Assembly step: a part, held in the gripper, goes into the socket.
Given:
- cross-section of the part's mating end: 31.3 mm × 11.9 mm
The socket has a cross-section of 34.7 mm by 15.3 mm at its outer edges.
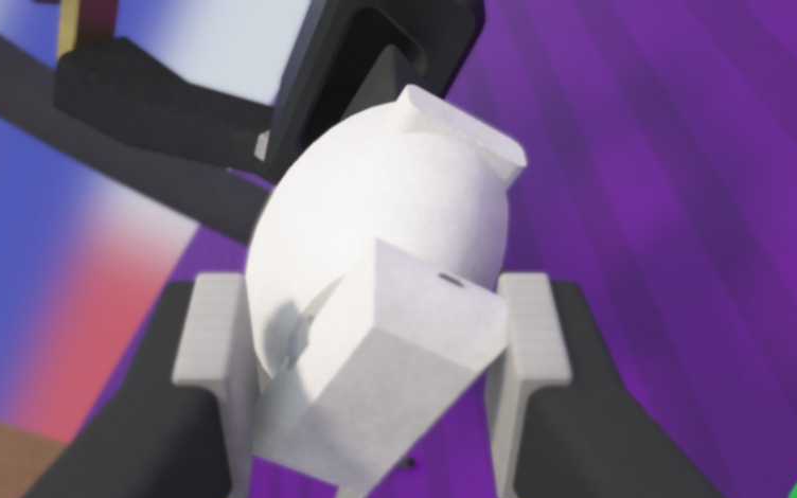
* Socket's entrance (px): x=362, y=97
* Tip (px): x=373, y=111
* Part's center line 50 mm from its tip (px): x=371, y=270
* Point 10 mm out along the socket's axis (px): x=360, y=127
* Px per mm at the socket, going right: 5.2
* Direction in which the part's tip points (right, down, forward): [0.01, -0.65, 0.76]
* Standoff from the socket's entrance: 4.1 mm
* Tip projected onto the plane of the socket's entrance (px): x=373, y=99
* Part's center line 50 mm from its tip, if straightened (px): x=361, y=294
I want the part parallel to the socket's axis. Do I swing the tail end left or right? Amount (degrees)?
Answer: Left, 1 degree
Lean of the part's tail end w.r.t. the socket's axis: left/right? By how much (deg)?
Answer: Right, 1 degree
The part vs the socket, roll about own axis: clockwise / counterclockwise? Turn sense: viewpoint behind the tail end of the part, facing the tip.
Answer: Clockwise
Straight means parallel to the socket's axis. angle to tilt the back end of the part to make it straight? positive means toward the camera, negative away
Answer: -6°
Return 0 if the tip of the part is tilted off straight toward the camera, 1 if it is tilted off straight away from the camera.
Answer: 1
